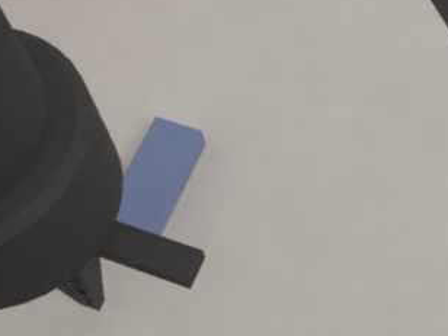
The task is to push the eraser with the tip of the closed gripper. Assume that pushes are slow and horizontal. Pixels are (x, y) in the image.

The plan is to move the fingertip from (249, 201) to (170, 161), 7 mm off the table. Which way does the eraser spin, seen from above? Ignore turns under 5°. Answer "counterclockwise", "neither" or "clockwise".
counterclockwise
